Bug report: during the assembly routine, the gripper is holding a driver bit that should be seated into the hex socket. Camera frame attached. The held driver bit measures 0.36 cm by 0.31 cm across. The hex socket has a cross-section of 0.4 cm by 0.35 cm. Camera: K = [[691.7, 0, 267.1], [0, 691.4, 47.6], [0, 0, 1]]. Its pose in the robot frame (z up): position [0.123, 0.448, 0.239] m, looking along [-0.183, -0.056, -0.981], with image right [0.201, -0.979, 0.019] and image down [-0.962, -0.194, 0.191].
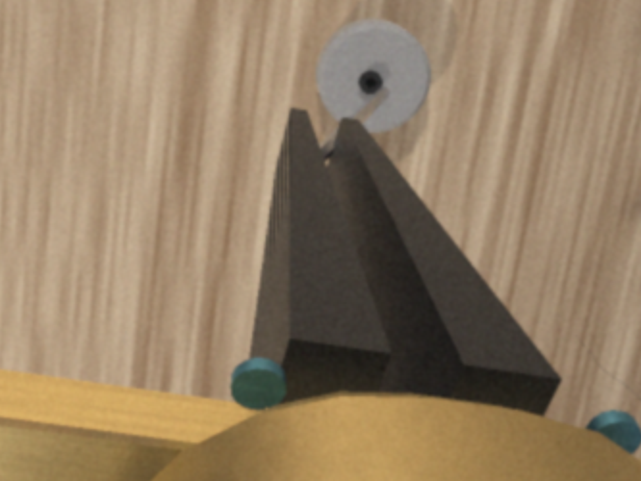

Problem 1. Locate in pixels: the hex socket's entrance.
(371, 83)
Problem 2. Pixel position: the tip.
(384, 92)
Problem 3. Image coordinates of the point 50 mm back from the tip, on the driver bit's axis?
(345, 130)
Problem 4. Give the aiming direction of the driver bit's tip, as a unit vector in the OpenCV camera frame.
[0.34, -0.12, 0.93]
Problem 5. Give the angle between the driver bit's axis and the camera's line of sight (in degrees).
15°
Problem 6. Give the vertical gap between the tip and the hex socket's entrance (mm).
23.7 mm
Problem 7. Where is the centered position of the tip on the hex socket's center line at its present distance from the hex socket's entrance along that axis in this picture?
(384, 102)
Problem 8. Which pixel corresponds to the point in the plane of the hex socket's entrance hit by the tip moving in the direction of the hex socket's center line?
(371, 74)
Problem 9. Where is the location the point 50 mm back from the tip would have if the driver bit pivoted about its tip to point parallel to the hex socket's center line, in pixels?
(424, 146)
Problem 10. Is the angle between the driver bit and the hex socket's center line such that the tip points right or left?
right
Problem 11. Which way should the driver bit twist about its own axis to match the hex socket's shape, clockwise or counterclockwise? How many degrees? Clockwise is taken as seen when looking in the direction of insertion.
Hard to tell from this view: somewhere between 14° clockwise and 30° counterclockwise. A closer look or another angle would help.
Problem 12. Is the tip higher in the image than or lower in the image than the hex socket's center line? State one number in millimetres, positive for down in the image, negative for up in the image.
-3.1
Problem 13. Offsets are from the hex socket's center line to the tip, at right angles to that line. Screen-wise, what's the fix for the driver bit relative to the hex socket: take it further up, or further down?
Take it further down on the screen.
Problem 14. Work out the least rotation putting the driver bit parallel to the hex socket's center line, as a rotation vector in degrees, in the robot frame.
[21, 1, 0]
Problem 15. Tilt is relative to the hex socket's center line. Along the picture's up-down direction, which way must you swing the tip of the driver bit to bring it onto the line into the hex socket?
Upward
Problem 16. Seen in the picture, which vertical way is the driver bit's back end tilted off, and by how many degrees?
Up, 4°
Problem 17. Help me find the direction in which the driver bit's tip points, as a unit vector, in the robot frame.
[0.01, -0.36, -0.93]
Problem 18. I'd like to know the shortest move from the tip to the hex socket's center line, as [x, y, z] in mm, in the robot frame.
[-3.0, -0.6, 0.0]
